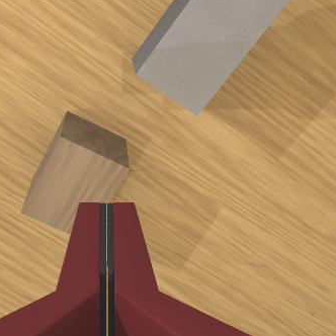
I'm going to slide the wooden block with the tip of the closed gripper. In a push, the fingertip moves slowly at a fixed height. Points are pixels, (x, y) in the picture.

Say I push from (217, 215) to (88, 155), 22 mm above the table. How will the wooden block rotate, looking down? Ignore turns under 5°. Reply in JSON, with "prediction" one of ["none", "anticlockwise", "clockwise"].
{"prediction": "anticlockwise"}

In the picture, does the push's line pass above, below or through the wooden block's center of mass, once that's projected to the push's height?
Above it

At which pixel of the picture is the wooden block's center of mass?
(76, 173)

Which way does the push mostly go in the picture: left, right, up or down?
left
